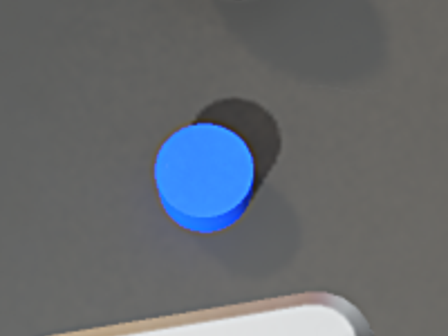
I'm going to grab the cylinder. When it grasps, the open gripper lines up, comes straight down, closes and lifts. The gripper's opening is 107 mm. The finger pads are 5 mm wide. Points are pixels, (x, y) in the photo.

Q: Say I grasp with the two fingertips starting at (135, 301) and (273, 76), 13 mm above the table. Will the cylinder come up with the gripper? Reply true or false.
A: true
